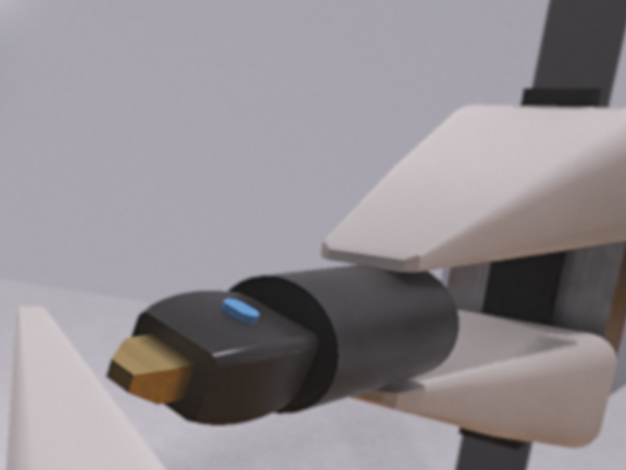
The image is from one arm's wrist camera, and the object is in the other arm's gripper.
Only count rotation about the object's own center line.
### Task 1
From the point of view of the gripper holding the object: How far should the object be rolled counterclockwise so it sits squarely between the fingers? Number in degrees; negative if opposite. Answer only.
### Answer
-16
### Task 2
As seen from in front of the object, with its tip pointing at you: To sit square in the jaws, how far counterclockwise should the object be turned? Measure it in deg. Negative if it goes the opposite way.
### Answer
16
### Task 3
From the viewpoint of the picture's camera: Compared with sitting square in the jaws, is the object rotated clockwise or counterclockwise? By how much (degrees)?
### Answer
clockwise, 16°
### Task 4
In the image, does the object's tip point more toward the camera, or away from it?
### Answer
toward
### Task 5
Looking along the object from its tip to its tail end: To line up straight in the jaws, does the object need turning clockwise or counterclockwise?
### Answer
counterclockwise
